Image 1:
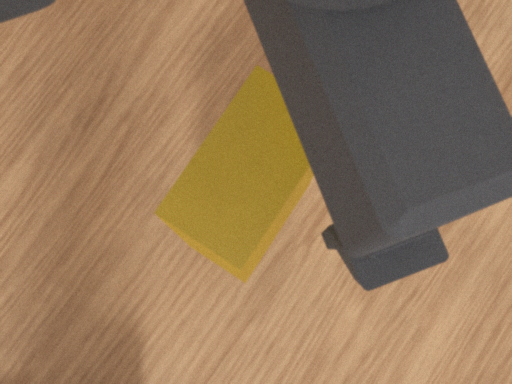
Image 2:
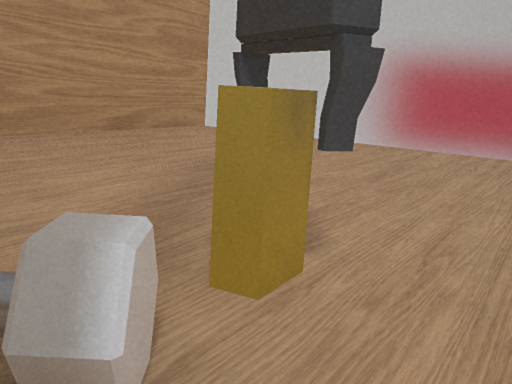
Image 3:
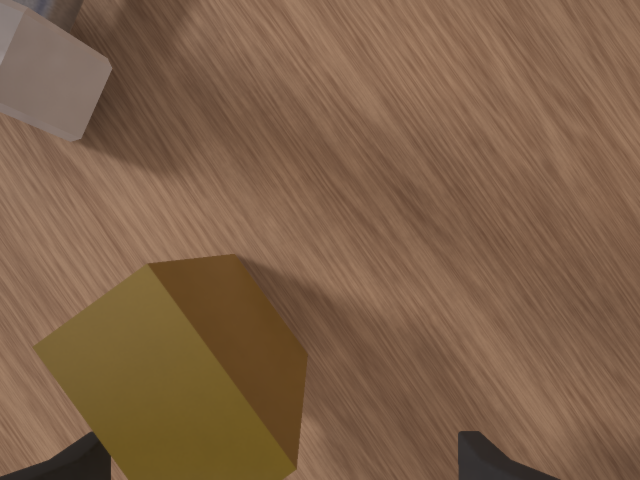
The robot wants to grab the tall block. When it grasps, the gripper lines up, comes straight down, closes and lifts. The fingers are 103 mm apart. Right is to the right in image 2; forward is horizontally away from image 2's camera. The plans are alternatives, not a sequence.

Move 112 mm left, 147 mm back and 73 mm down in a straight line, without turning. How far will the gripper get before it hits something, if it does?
About 64 mm

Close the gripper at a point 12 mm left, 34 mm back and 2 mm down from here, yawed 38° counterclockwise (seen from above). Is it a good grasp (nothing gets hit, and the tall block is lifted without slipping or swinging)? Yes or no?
Yes

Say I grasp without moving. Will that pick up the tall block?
No
